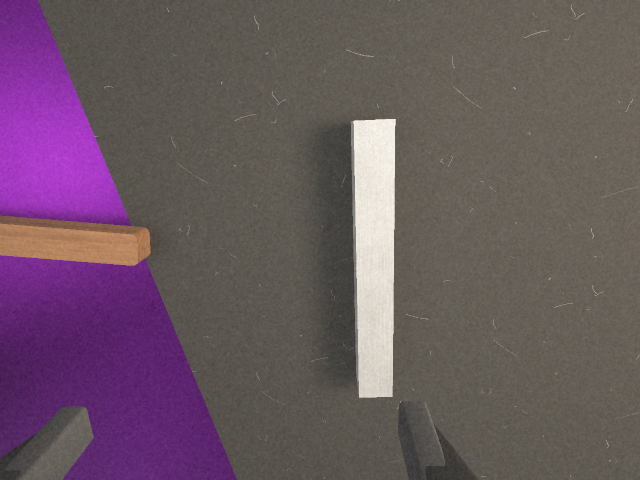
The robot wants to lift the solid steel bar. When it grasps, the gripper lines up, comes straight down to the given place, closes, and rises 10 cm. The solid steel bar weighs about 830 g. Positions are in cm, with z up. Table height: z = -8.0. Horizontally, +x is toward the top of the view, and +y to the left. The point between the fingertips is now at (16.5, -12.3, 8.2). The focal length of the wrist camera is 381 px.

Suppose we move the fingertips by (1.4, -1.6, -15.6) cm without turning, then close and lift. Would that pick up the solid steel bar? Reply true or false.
false

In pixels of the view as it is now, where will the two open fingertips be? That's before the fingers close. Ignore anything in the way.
(257, 224) and (381, 221)

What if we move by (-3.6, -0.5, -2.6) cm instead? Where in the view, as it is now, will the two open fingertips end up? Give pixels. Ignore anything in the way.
(167, 451) and (394, 448)
